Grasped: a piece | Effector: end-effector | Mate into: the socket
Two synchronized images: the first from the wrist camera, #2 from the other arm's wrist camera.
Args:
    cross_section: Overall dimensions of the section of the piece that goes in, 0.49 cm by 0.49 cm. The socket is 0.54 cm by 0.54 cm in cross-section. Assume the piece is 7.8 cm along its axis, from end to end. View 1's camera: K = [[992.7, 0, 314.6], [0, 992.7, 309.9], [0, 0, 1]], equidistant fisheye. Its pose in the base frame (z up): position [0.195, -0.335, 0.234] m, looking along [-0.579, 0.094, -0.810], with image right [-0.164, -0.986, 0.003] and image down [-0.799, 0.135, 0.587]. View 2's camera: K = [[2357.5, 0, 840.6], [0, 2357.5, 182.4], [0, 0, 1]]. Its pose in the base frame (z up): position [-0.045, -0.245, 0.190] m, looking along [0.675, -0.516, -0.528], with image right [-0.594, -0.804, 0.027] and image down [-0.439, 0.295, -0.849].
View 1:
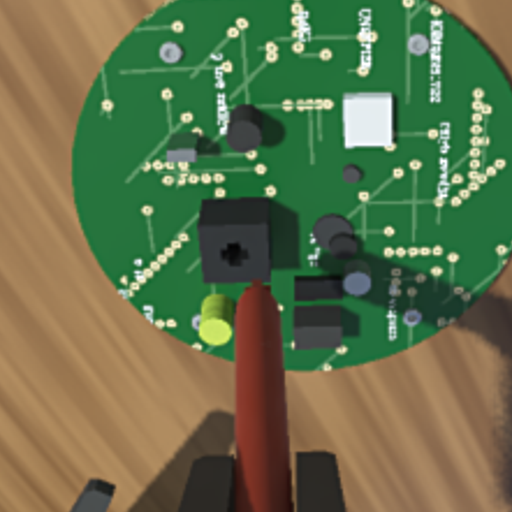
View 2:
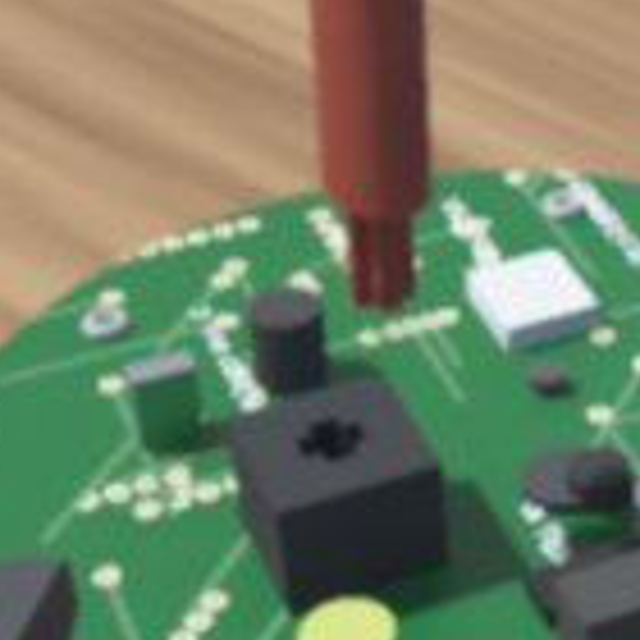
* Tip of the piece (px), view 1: [257, 290]
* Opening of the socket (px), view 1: [234, 254]
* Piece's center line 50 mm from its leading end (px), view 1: [262, 463]
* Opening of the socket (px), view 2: [332, 439]
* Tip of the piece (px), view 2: [382, 299]
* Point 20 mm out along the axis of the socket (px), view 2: [309, 227]
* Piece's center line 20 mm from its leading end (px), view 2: [369, 59]
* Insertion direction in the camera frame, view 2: [-0.03, 0.85, 0.53]
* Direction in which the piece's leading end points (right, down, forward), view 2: [-0.04, 0.90, 0.43]
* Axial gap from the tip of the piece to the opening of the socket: 12.1 mm
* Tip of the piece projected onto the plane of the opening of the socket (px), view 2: [393, 423]
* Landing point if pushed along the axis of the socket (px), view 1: [260, 254]
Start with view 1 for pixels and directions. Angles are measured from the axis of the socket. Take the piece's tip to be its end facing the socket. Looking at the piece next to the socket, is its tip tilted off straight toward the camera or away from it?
Its tip is tilted off away from the camera.
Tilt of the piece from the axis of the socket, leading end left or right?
Left
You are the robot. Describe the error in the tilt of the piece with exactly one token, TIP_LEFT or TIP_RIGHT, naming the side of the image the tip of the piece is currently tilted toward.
TIP_LEFT
